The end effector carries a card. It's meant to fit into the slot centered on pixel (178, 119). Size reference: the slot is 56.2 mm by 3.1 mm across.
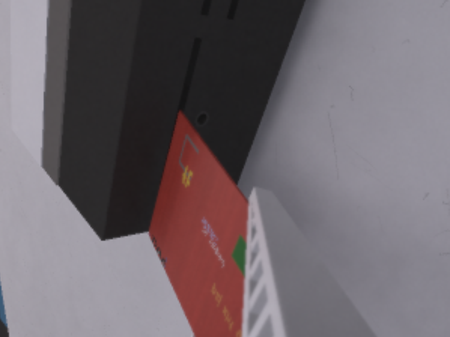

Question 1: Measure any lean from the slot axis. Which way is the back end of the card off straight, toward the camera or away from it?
Toward the camera, by 13°.

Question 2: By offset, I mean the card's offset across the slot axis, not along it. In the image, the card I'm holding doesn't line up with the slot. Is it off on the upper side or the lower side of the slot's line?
lower

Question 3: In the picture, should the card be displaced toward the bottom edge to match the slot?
No

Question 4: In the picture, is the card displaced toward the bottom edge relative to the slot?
Yes

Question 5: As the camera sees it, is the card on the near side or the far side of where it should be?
the far side
